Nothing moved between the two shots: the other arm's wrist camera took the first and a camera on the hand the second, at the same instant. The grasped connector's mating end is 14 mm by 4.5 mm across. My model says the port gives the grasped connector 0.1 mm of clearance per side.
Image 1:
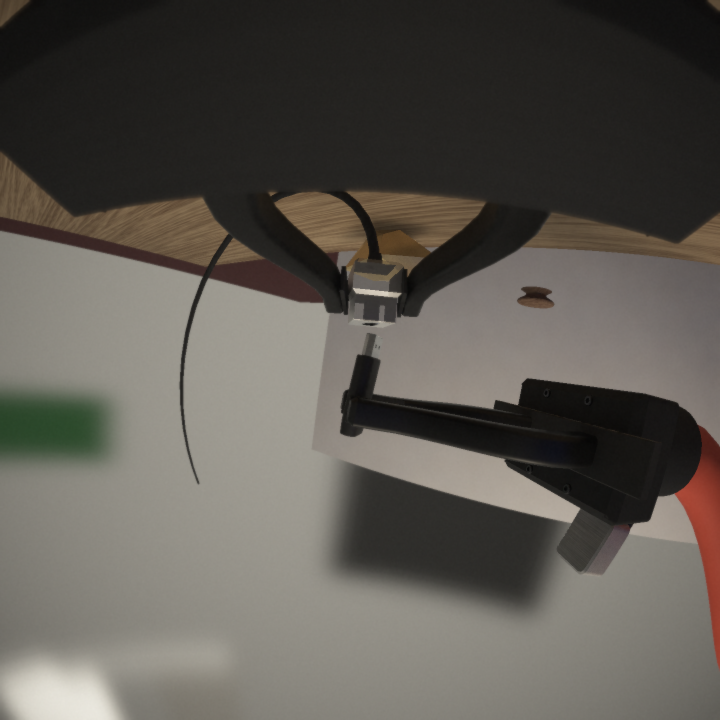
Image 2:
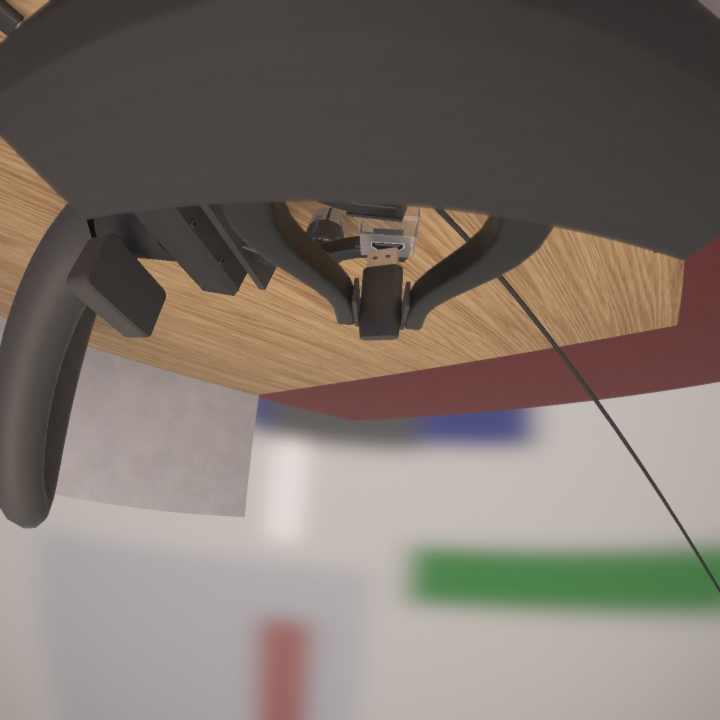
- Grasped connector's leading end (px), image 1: [374, 335]
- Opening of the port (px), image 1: [369, 324]
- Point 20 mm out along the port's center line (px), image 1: [365, 372]
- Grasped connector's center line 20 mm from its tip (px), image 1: [363, 383]
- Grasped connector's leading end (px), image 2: [383, 251]
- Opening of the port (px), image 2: [387, 246]
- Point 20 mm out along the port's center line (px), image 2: [385, 282]
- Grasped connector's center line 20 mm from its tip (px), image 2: [381, 291]
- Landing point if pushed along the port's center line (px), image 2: [384, 243]
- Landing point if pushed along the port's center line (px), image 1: [375, 324]
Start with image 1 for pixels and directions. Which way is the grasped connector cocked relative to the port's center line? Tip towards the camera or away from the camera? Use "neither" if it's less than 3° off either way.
neither
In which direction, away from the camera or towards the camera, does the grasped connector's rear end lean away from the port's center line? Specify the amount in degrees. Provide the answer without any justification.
1° towards
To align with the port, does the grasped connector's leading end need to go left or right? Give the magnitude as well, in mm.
2.4 mm left
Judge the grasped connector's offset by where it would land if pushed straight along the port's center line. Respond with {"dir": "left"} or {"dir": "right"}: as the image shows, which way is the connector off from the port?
{"dir": "right"}
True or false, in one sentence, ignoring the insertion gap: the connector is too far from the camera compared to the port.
False, it is not too far from the camera.
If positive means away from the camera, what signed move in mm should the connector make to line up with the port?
+1.2 mm
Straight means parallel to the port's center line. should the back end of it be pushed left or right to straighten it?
right
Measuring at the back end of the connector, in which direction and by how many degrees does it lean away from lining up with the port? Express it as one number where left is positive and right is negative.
+9°
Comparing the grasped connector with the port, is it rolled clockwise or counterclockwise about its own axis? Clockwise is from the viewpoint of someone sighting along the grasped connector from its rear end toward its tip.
Counterclockwise
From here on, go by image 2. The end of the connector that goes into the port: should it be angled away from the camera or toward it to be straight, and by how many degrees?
Away from the camera, 9°
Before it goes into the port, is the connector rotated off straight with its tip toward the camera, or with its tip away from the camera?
It's rotated with its tip toward the camera.
